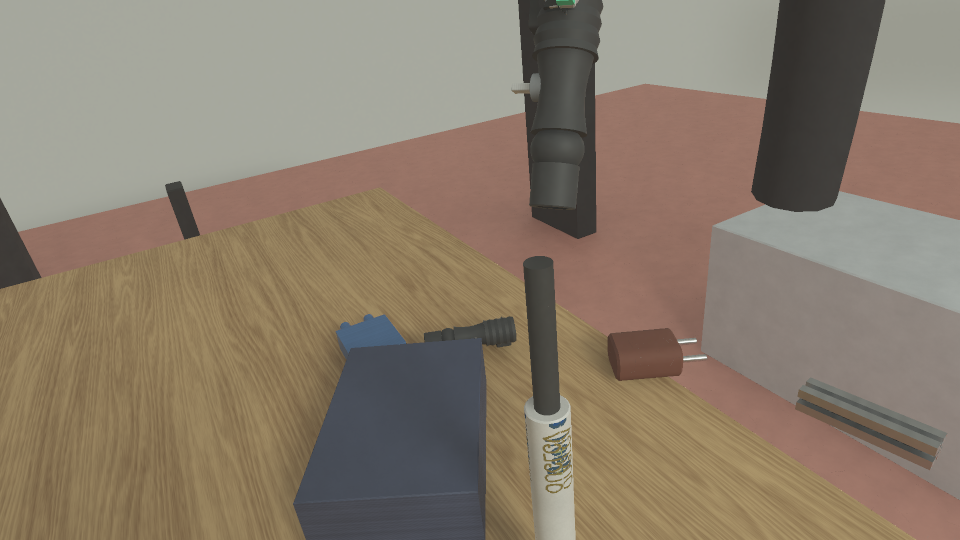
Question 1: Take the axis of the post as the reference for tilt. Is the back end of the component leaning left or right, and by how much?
Right, 8.0°
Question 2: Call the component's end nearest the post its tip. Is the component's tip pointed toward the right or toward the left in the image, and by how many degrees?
Toward the left, 8.0°
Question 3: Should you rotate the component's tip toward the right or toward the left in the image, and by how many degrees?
Toward the right, 8.0°
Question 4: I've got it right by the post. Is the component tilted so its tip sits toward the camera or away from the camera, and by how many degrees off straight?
Tip toward the camera, 24.9°
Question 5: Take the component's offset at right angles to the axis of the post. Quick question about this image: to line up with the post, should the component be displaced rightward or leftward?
It should be displaced leftward.
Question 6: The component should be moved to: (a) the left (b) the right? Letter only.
a
